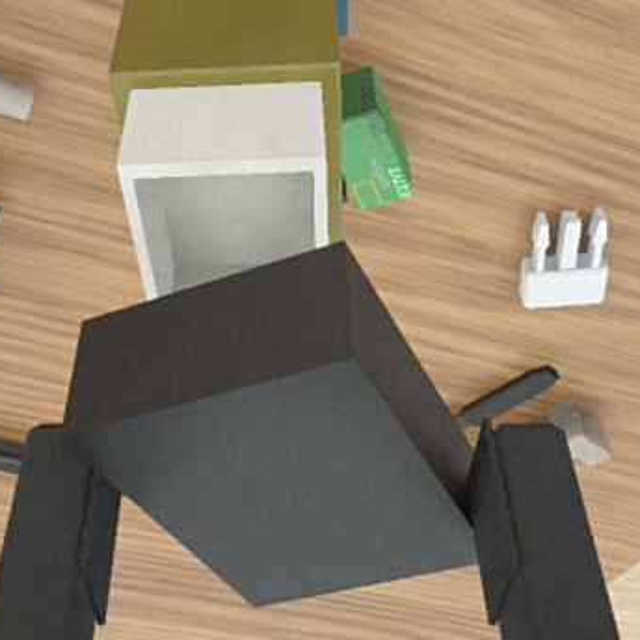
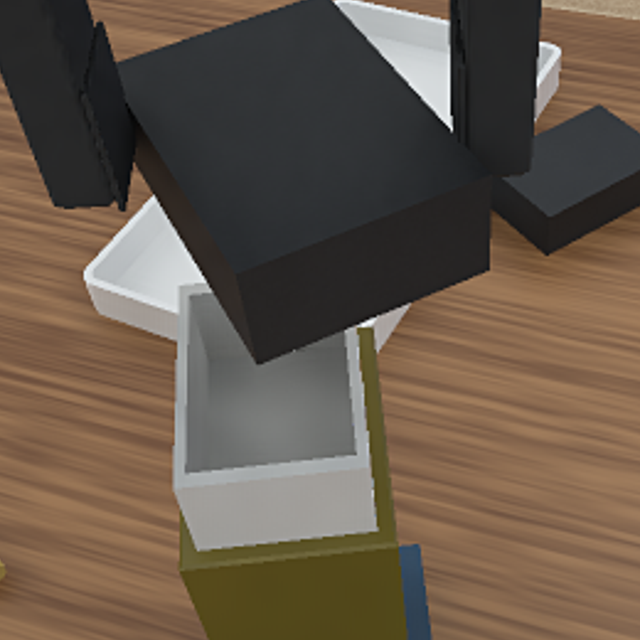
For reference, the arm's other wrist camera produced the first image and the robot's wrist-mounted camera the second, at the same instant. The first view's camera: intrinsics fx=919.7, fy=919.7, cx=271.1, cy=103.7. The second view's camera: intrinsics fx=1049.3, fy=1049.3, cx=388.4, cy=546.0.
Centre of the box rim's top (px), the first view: [233, 263]
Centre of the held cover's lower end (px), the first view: [293, 388]
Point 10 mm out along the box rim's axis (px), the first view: [231, 317]
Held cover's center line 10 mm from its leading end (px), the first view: [294, 461]
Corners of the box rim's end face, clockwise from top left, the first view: [116, 165], [325, 156], [330, 344], [158, 350]
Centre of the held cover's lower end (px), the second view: [300, 214]
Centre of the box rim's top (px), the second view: [267, 369]
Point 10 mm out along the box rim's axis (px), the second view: [256, 323]
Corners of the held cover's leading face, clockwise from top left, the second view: [133, 162], [335, 90], [489, 272], [257, 367]
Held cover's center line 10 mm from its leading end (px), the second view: [290, 152]
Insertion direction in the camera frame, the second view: [0.06, 0.55, 0.83]
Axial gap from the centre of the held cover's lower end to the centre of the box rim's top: 25.1 mm
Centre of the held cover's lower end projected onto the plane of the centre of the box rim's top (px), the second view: [321, 341]
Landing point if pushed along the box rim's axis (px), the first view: [290, 240]
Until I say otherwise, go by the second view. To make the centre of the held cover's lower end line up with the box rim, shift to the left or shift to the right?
Left
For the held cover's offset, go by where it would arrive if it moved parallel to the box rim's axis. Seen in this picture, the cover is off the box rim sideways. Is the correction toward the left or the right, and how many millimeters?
Toward the left, 9.3 mm
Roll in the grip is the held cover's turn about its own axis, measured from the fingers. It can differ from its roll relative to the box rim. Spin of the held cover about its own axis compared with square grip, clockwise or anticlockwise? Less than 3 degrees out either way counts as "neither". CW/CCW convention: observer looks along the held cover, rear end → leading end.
Anticlockwise
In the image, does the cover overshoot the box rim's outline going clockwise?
No.
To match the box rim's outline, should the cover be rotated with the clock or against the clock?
with
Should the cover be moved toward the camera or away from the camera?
toward the camera
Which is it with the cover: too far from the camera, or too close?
Too far from the camera, 3.9 mm.
